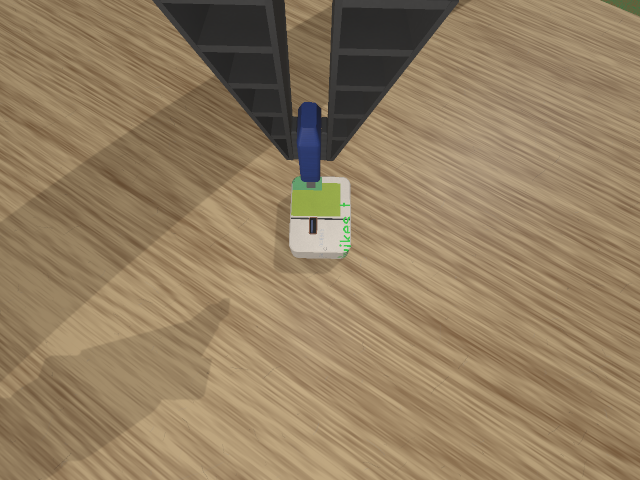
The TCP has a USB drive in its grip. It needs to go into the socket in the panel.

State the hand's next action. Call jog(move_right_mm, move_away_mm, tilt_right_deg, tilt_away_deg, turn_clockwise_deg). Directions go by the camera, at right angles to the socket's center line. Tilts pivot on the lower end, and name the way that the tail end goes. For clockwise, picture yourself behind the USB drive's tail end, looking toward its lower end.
jog(-0.1, -0.1, 0, 0, 0)

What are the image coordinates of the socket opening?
[313, 225]

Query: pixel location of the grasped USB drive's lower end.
[311, 177]

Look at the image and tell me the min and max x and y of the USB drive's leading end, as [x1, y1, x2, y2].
[306, 166, 316, 188]

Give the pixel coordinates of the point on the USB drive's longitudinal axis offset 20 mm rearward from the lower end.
[310, 155]

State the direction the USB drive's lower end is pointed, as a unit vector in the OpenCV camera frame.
[-0.01, 0.28, 0.96]

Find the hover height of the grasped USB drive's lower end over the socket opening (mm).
74.0 mm

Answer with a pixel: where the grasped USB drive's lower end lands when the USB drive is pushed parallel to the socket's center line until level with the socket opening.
[313, 225]

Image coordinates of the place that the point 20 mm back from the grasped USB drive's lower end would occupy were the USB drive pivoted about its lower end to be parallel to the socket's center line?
[310, 155]
